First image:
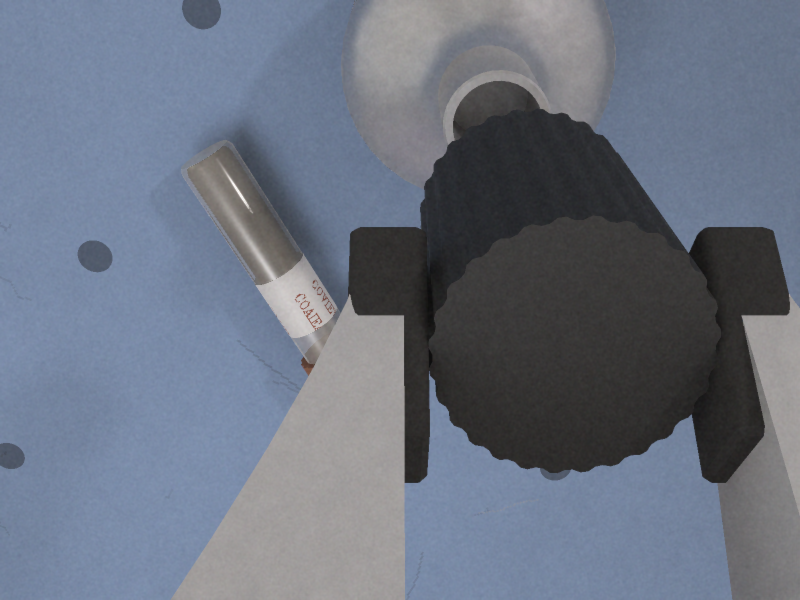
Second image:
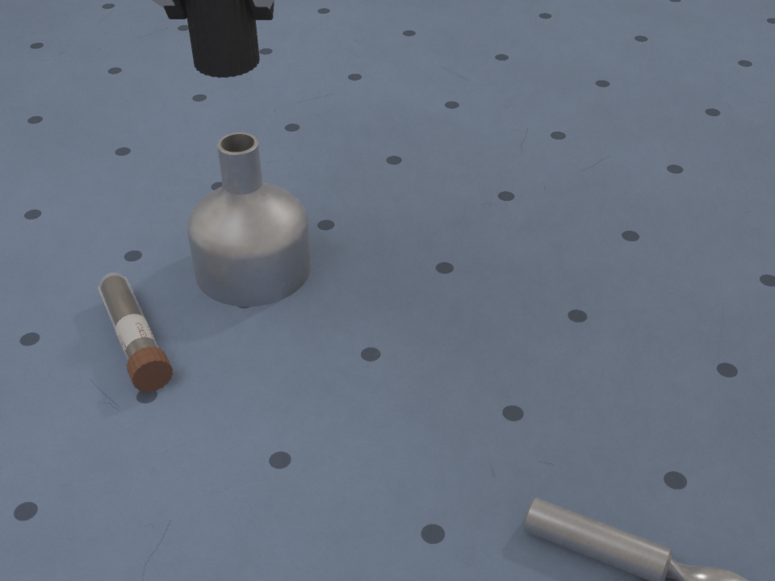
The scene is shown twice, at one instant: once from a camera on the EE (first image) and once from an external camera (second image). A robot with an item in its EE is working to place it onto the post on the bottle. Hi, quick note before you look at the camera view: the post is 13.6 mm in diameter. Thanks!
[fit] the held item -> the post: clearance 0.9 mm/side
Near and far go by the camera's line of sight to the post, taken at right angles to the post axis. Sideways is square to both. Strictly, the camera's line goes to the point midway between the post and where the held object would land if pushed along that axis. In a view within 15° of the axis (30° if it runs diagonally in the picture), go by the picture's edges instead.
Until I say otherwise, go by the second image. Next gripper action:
It's lined up and straight, so guide it straight on.
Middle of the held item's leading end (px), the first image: [526, 213]
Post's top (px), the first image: [497, 125]
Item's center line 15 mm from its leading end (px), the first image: [548, 277]
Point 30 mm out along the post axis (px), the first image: [526, 208]
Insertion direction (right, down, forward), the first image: [0.00, -0.43, 0.90]
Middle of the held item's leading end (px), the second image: [226, 61]
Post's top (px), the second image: [237, 142]
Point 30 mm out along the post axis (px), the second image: [227, 61]
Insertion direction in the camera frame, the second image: [0.01, 0.75, 0.66]
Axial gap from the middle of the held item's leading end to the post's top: 30 mm
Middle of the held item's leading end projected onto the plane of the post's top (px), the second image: [237, 143]
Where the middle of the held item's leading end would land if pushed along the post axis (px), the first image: [497, 129]
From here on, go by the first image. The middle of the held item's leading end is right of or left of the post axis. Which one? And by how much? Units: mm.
0 mm
